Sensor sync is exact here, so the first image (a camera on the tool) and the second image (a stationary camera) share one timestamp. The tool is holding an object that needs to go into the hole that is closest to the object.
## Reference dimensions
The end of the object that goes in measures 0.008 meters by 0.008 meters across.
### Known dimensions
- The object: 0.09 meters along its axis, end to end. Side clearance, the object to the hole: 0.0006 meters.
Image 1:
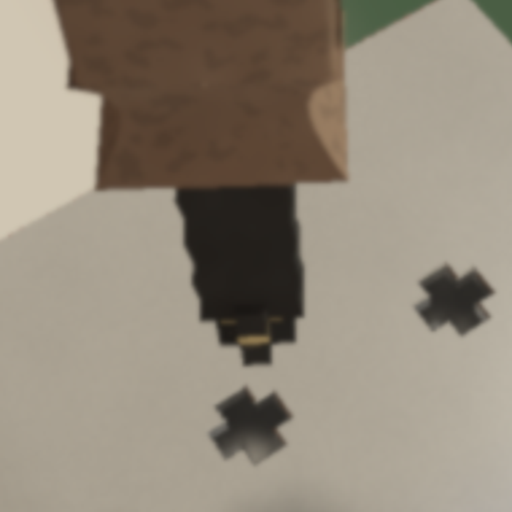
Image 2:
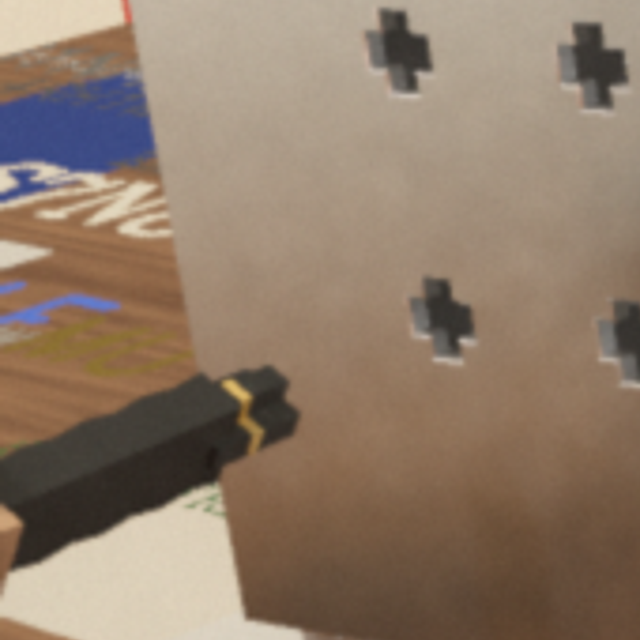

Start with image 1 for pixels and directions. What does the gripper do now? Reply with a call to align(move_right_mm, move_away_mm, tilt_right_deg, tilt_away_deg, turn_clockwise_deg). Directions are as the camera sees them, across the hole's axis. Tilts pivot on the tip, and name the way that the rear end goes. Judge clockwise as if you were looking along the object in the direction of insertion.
align(-2.6, 3.5, 0, 0, -32)

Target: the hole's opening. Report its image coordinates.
(249, 423)

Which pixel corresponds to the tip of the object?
(258, 332)

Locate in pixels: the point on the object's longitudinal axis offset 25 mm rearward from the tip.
(239, 207)

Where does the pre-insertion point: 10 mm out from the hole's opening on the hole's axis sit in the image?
(243, 387)

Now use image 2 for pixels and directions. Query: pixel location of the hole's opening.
(440, 320)

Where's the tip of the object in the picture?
(271, 400)

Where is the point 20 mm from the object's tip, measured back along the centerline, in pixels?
(121, 466)

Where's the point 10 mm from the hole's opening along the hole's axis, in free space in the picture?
(375, 348)

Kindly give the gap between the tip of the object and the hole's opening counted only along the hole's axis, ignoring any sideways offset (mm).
29.1

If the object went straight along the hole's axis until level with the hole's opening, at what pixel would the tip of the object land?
(468, 315)

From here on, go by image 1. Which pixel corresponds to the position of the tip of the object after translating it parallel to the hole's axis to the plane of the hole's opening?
(275, 446)
